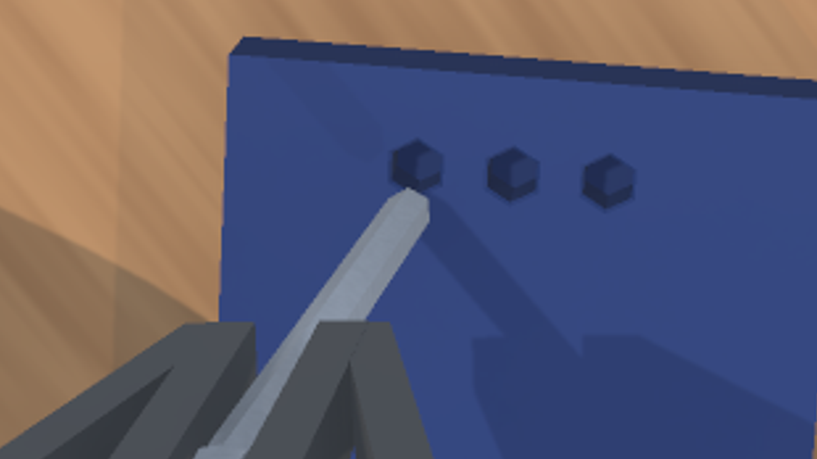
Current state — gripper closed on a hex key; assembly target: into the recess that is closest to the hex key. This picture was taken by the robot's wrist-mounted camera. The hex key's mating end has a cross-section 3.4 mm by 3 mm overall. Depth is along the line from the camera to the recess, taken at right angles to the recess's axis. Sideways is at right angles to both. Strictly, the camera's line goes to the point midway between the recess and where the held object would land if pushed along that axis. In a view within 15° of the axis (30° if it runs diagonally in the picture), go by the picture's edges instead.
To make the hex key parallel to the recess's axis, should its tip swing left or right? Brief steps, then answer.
Tip at [409, 209]
30 mm back along its center line: [316, 342]
If it were straight, that would be at [354, 345]
The difference has a component of 36.2 px left
At about 16.01 px/mm, that's 36.2 / 16.01 = 2.3 mm
Its rear end leans asin(2.3 / 30) = 4° that way, so its tip points right
=> left
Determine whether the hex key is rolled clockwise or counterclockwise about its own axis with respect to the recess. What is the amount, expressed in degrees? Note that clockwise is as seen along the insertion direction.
5° counterclockwise
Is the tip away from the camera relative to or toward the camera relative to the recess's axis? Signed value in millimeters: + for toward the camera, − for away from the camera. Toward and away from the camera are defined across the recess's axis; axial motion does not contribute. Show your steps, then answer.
Tip at [409, 209], recess at [415, 168]
Gap along the axis ≈ 2.5 mm
Pushed straight in, it lands at [413, 199]
Its miss has a component of 29.6 px away from the camera
Scale that way ≈ 12.77 px/mm
Offset = 29.6 / 12.77 = 2.3 mm
=> -2.3
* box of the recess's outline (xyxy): [390, 143, 440, 194]
